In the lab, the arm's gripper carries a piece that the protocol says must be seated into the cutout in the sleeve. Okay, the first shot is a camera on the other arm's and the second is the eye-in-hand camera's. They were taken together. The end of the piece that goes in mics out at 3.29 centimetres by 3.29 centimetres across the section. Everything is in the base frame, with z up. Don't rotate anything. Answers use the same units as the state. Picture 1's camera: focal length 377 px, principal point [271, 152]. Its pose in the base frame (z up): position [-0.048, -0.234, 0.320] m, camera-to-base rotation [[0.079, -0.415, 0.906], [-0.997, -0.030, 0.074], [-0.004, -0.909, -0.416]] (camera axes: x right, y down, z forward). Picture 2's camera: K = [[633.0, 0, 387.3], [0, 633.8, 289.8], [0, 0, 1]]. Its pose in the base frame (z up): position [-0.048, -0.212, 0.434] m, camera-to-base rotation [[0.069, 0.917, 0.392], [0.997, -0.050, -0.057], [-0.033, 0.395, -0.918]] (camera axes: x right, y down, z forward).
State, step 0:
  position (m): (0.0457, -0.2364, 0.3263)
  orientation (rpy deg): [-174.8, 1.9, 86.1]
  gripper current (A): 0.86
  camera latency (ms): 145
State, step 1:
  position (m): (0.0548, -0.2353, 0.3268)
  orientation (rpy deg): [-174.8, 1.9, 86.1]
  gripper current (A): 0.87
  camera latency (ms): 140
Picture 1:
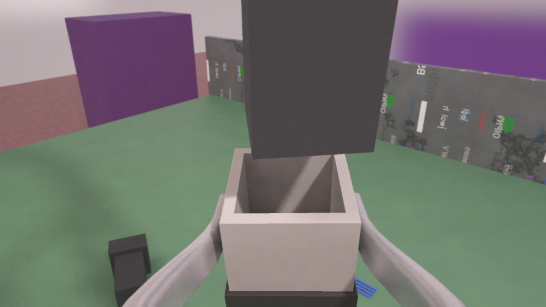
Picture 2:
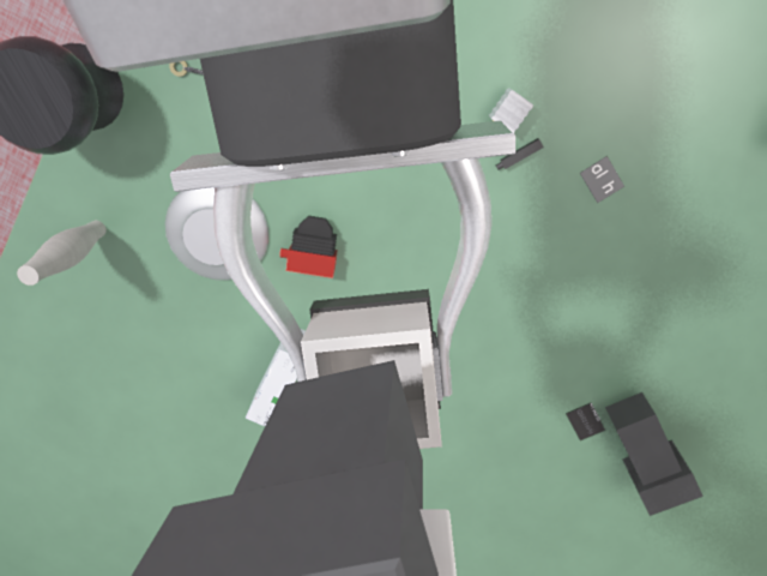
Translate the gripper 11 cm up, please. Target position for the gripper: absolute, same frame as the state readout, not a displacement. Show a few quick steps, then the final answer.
Now at (0.0548, -0.2353, 0.3268)
Move by (0.0000, 0.0000, 0.1100)
x: 0.0548 + 0.0000 = 0.0548
y: -0.2353 + 0.0000 = -0.2353
z: 0.3268 + 0.1100 = 0.4368
Answer: (0.0548, -0.2353, 0.4368)
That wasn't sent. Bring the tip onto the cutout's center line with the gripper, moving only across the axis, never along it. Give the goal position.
(0.0559, -0.2309, 0.3269)
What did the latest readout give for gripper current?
0.87 A
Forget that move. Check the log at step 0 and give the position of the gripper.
(0.0457, -0.2364, 0.3263)
